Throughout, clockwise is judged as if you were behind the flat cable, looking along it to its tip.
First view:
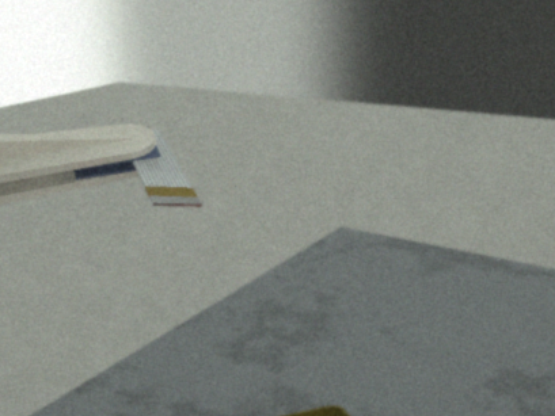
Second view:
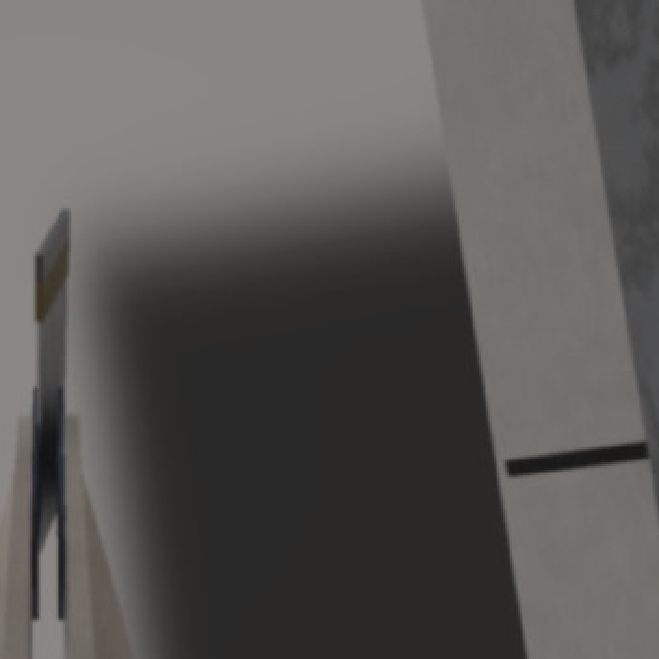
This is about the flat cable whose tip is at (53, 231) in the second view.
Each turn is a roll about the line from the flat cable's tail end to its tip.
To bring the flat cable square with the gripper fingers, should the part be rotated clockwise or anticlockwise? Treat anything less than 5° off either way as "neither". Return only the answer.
clockwise
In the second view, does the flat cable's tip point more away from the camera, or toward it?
toward
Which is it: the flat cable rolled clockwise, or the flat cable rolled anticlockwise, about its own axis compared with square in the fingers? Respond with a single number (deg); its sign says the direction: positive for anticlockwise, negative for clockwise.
+14
